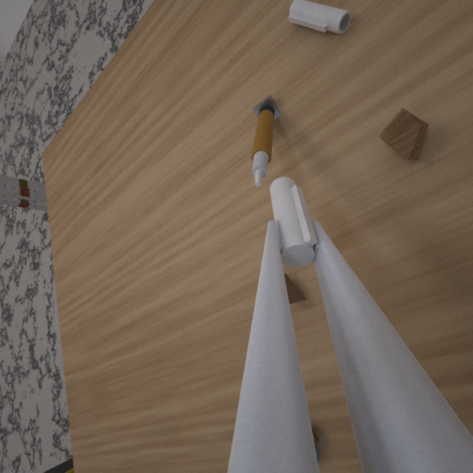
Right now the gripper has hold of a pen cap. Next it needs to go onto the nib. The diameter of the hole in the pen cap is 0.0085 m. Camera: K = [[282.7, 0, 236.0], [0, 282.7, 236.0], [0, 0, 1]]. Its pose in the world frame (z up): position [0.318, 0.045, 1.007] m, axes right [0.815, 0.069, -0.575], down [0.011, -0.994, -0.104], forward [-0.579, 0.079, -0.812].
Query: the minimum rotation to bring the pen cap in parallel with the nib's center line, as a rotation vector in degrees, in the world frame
[-4, -5, -4]

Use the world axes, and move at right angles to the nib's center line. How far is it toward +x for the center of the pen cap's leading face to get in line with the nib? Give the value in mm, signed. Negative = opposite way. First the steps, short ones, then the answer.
Move to the right ≈ -11.0 mm, along [0.87, 0.00, -0.49]
Move further from the camera ≈ -0.5 mm, along [-0.36, -0.69, -0.63]
x: -11.0 × 0.87 + -0.5 × -0.36 = -9.4 mm
So: -9.4

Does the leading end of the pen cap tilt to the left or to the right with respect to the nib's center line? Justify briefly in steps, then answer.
Leading end at [282, 187]
30 mm back along its center line: [292, 233]
If it were straight, that would be at [282, 232]
The difference has a component of 10.2 px to the right
At about 2.8 px/mm, that's 10.2 / 2.8 = 3.6 mm
Its tail end leans asin(3.6 / 30) = 7° that way, so its leading end points to the left
So: left

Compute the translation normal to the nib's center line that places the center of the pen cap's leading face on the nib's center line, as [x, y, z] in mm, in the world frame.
[-9.4, 0.4, 5.7]

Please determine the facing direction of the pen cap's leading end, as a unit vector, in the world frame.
[-0.43, 0.74, -0.52]

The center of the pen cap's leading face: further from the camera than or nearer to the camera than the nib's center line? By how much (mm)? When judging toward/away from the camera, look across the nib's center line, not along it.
further, 0.5 mm

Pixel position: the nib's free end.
[257, 184]

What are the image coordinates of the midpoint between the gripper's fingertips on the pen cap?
[291, 226]

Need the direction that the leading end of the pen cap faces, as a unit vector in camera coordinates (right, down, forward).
[0.00, -0.68, 0.73]

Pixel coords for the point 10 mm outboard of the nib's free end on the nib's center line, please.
[256, 196]

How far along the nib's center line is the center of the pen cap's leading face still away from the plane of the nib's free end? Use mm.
1.3 mm

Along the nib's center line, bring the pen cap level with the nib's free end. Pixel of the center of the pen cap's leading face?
[282, 186]

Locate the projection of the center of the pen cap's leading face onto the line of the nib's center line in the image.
[257, 185]
